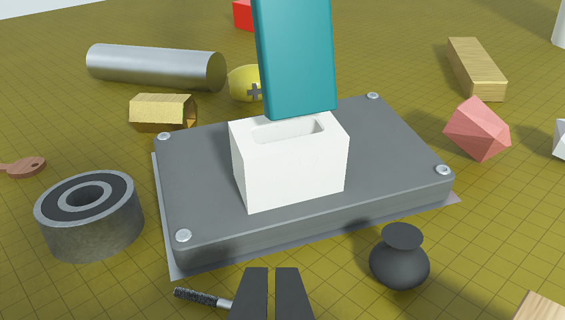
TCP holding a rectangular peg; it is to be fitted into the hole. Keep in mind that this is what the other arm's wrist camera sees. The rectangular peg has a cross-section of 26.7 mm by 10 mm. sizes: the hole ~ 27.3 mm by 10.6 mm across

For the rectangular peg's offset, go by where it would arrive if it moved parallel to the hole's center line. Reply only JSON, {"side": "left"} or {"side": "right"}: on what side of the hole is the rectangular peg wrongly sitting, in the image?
{"side": "right"}
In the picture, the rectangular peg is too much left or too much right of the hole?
Too much right
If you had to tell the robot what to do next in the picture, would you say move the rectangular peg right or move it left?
I'd say move it left.
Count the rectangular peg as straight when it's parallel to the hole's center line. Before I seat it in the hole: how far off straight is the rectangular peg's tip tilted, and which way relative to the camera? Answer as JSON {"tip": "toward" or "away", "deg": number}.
{"tip": "toward", "deg": 20.3}
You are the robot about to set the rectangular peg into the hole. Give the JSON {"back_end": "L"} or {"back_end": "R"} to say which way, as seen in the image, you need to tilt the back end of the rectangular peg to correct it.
{"back_end": "R"}
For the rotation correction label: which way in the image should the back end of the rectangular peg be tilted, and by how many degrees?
Right, 6.3°
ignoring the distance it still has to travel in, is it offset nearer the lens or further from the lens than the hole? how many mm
nearer the lens, 2.7 mm
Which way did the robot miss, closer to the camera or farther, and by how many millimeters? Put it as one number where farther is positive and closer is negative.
-2.7 mm
